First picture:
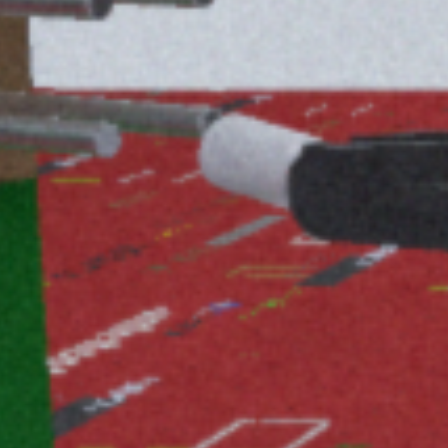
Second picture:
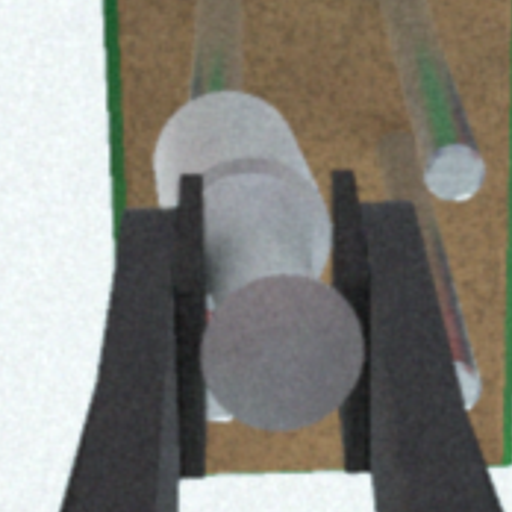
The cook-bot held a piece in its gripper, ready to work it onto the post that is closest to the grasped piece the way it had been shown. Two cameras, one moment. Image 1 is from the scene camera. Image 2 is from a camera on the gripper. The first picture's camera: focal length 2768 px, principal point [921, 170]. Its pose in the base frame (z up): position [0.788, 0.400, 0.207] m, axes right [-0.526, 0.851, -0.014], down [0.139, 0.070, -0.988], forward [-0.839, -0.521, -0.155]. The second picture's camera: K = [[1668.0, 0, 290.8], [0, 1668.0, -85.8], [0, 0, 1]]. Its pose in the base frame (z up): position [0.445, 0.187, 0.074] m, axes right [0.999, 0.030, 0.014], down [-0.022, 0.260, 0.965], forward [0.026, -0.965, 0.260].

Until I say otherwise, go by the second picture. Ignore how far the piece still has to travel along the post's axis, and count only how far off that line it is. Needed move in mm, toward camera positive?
-4.4 mm
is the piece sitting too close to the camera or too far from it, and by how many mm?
too close to the camera, 4.4 mm
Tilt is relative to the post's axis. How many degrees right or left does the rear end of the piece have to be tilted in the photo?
5° left.
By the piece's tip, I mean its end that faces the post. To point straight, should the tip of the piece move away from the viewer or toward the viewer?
toward
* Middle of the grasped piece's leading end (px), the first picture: [228, 150]
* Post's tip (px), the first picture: [212, 123]
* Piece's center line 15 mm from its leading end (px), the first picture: [284, 168]
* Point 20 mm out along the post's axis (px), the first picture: [295, 130]
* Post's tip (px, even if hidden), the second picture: [213, 181]
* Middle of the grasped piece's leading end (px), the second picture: [225, 160]
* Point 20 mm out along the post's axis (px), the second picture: [209, 277]
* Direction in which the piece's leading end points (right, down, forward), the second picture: [-0.12, -0.13, 0.98]
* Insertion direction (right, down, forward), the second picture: [-0.03, -0.26, 0.97]
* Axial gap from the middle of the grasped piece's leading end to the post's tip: 5.0 mm
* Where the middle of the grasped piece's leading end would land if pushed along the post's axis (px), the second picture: [226, 139]
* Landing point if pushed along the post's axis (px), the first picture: [208, 148]
